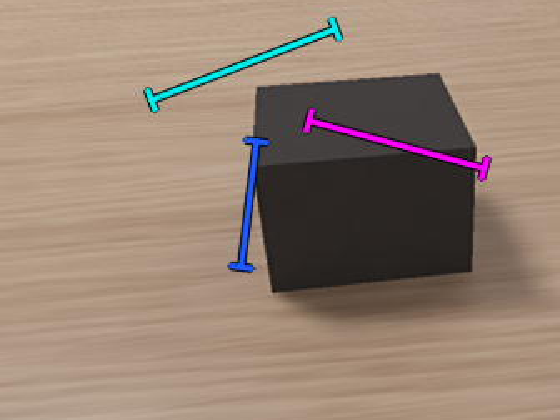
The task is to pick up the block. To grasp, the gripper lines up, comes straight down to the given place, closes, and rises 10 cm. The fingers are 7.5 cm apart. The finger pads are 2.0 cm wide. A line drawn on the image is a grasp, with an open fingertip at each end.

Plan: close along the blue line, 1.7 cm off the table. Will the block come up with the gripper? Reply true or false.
true
